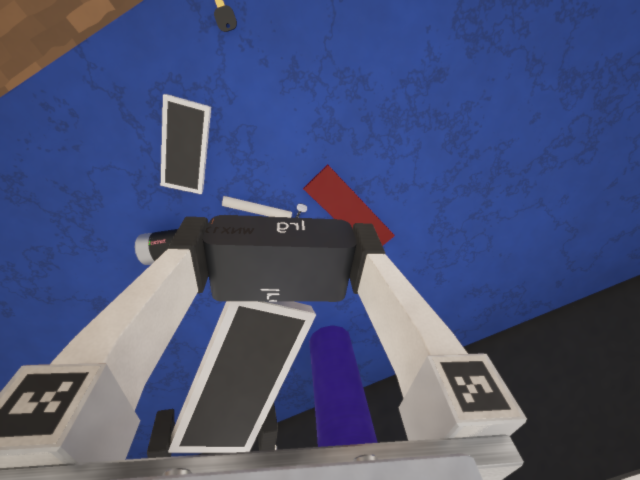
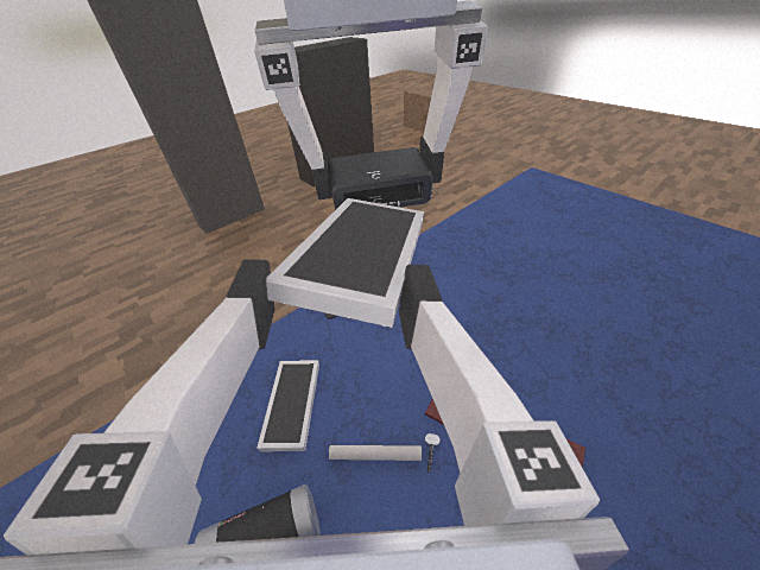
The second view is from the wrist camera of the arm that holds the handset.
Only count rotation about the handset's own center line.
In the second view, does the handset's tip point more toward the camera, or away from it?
Away
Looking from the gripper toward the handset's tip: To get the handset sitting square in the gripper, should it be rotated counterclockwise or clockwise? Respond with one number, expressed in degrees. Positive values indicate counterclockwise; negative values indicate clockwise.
2
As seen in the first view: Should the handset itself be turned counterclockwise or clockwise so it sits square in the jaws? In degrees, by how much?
2 deg clockwise
